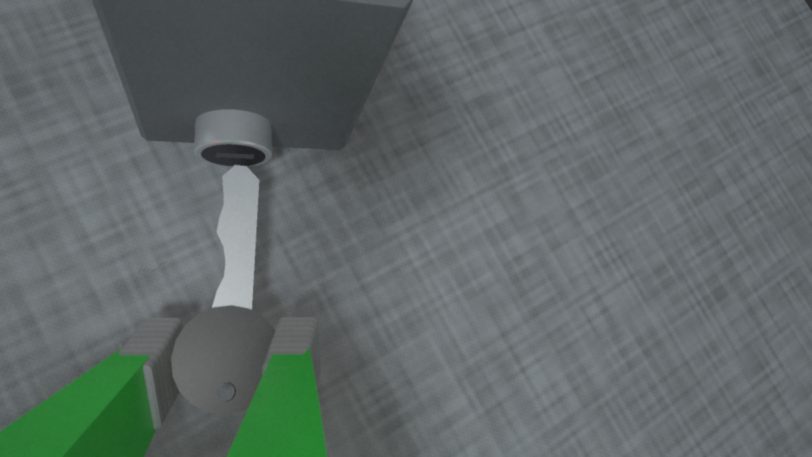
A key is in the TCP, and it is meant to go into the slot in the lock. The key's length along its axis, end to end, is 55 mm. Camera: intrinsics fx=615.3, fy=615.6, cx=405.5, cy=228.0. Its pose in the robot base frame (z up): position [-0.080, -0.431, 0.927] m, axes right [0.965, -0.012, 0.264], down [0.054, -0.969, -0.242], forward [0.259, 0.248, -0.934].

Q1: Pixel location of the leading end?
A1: (240, 167)

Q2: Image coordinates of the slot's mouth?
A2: (233, 155)

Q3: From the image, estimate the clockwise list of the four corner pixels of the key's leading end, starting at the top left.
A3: (235, 165), (246, 166), (245, 169), (234, 168)

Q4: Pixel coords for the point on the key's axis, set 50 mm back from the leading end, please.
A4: (225, 388)

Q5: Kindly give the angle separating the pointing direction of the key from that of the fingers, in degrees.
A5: 54°

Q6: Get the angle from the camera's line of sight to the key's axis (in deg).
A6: 70°

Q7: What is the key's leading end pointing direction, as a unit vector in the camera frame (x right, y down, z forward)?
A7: [-0.01, -0.97, 0.25]

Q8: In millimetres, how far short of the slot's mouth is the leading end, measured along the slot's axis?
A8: 3 mm

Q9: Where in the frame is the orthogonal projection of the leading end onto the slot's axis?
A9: (233, 167)

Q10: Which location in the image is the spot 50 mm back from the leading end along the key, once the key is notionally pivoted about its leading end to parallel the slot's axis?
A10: (237, 387)

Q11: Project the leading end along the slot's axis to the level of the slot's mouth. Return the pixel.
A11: (240, 155)

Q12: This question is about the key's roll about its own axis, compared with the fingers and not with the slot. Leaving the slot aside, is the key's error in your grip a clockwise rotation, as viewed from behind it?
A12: Yes

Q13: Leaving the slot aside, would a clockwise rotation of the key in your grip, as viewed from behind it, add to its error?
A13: Yes

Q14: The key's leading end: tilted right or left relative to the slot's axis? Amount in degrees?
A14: Right, 3°

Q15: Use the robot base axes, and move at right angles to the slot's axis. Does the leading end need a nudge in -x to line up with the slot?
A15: Yes

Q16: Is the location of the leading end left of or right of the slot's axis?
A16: Right

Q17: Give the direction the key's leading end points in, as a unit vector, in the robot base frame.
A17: [0.01, 1.00, 0.00]

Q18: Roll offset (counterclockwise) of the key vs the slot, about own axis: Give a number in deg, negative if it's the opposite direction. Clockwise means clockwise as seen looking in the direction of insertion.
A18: -5

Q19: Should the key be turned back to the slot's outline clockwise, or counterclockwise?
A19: counterclockwise

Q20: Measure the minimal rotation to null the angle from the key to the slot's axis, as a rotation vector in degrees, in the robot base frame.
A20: [0, 0, 3]

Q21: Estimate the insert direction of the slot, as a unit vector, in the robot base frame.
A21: [-0.04, 1.00, 0.00]
